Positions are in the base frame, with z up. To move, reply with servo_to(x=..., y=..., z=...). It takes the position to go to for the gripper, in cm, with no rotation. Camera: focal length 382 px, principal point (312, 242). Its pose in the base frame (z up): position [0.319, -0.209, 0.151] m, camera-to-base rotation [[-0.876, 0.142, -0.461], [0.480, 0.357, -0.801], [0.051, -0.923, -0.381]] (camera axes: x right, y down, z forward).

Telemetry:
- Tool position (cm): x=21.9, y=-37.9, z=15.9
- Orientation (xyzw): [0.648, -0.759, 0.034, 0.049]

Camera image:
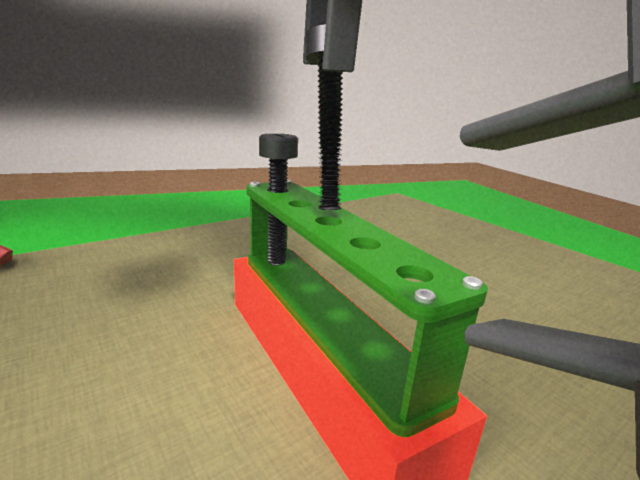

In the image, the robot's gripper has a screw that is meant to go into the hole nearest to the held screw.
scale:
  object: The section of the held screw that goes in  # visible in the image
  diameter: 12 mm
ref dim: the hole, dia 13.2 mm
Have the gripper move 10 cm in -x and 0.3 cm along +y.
servo_to(x=11.9, y=-37.6, z=15.9)
